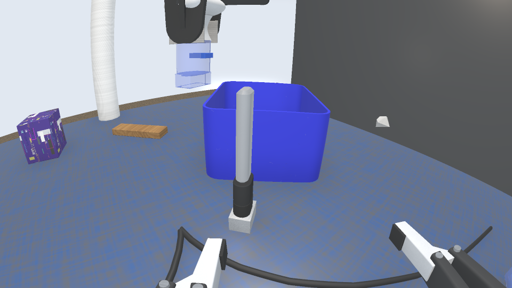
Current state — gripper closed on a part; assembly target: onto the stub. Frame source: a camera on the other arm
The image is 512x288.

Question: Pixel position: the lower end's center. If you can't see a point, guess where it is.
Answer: (193, 85)

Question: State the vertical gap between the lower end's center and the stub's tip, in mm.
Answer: 0.4 mm

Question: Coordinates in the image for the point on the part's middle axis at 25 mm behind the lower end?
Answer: (193, 45)

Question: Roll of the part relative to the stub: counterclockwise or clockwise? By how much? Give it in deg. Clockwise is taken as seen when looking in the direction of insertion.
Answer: Clockwise, 15.4°

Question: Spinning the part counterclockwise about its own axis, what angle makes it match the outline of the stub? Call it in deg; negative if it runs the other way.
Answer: 15.4

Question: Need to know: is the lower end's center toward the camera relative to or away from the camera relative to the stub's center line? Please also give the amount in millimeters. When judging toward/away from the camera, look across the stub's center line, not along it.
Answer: Hard to tell from this view: probably between 8.0 mm away and 20.0 mm away. A closer look or another angle would help.

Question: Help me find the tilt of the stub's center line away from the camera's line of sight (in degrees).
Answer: 79.1°

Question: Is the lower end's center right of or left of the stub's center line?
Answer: Left

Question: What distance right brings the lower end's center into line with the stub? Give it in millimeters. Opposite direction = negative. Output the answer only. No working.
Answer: 31.6

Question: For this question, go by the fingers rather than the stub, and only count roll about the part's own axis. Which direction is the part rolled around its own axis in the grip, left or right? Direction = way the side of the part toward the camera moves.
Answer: Left

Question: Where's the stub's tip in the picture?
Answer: (245, 88)

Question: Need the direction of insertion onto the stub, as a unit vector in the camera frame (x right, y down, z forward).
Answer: [-0.04, 0.91, 0.42]

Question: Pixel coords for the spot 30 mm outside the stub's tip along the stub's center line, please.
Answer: (247, 37)

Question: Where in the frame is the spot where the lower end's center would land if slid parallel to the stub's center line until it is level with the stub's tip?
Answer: (193, 85)

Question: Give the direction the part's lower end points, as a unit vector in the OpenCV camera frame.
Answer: [-0.06, 0.91, 0.41]
